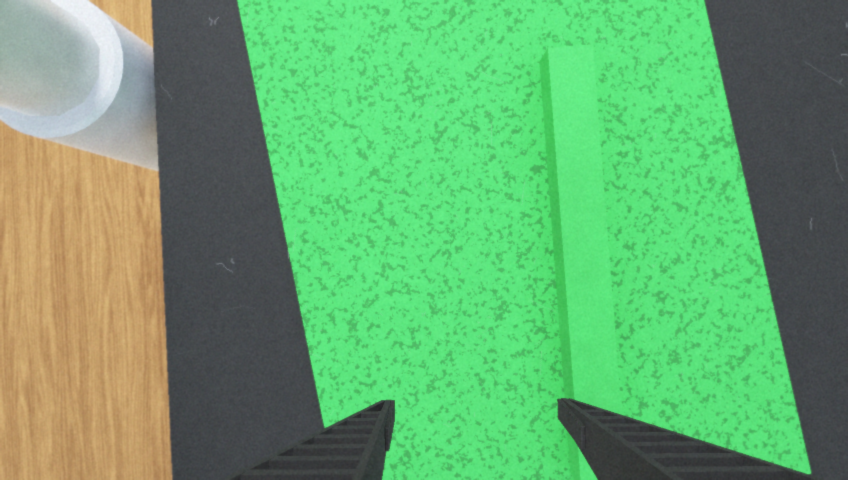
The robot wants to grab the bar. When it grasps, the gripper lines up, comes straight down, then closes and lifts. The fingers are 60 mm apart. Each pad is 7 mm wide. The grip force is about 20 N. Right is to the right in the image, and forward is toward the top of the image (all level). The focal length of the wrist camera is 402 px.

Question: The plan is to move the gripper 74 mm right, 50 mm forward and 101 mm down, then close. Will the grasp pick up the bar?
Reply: Yes.

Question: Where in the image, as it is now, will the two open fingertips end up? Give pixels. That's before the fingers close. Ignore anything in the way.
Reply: (526, 264) and (622, 263)

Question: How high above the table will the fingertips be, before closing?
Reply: 7 mm

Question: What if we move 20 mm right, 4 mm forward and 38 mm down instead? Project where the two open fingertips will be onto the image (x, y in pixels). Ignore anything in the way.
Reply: (444, 368) and (574, 367)

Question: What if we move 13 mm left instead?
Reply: (359, 409) and (521, 408)
